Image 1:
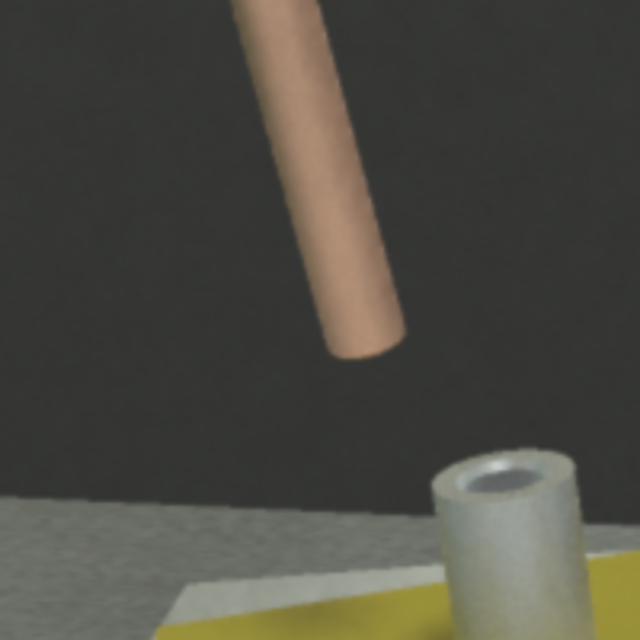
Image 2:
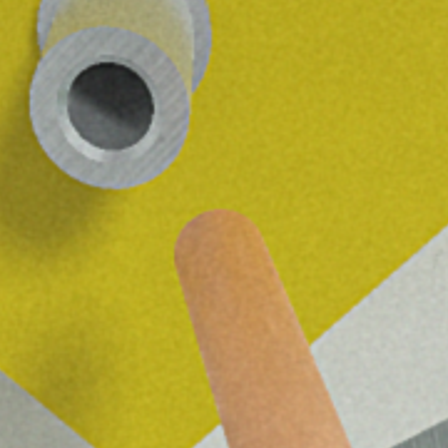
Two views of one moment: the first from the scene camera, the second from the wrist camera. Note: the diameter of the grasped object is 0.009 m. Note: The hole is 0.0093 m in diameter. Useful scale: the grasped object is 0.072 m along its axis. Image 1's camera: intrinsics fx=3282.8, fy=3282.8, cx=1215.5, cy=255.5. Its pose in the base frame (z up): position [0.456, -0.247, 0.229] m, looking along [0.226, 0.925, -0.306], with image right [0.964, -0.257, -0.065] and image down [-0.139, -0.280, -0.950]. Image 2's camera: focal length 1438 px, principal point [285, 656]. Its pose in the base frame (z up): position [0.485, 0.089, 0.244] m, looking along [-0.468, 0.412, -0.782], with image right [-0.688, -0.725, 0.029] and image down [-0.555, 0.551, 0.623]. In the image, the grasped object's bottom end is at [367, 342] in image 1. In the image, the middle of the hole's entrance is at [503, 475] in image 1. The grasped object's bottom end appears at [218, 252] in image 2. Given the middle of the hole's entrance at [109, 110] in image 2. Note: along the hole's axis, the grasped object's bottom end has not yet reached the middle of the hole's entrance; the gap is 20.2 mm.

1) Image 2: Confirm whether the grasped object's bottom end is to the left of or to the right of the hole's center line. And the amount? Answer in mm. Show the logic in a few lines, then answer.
Tip at [218, 252], hole at [109, 110]
Gap along the axis ≈ 20.2 mm
Pushed straight in, it lands at [220, 177]
Its miss has a component of 116.6 px to the right
Scale that way ≈ 9.37 px/mm
Offset = 116.6 / 9.37 = 12.4 mm
Final answer: right, 12.4 mm

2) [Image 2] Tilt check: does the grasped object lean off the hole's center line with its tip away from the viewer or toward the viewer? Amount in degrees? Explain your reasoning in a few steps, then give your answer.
Tip at [218, 252]
30 mm back along its center line: [270, 396]
If it were straight, that would be at [216, 400]
The difference has a component of 8.4 px toward the viewer
At about 10.92 px/mm, that's 8.4 / 10.92 = 0.8 mm
Its tail end leans asin(0.8 / 30) = 2° that way, so its tip points away from the viewer
Final answer: away, 2°

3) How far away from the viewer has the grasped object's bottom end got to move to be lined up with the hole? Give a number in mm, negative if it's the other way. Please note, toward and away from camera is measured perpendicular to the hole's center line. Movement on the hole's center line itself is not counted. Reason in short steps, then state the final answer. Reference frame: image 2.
Image 2: tip at [218, 252], hole at [109, 110]
Image 1: tip at [367, 342], hole at [503, 475]
Let g be the gap along the axis, d the offset away from image 2's camera, and s the offset to the right in image 2
s ≈ 12.4 mm
In image 2 it looks 10.1 mm out along the axis: 0.32 g + 0.94 d - 0.11 s = 10.1
In image 1 it looks 17.8 mm out along the axis: 0.94 g + 0.27 d - 0.21 s = 17.8
Solving: g = 20.2 mm, d = 5.3 mm
Final answer: -5.3

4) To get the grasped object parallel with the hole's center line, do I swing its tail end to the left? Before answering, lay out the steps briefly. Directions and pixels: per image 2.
Tip at [218, 252]
30 mm back along its center line: [270, 396]
If it were straight, that would be at [216, 400]
The difference has a component of 53.3 px to the right
At about 12.18 px/mm, that's 53.3 / 12.18 = 4.4 mm
Its tail end leans asin(4.4 / 30) = 8° that way, so its tip points to the left
Final answer: yes
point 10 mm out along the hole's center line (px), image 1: [492, 398]
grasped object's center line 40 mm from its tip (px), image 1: [280, 25]
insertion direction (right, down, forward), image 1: [0.07, 0.95, 0.31]
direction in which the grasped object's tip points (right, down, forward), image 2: [-0.18, -0.61, 0.77]
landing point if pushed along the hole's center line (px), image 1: [392, 502]
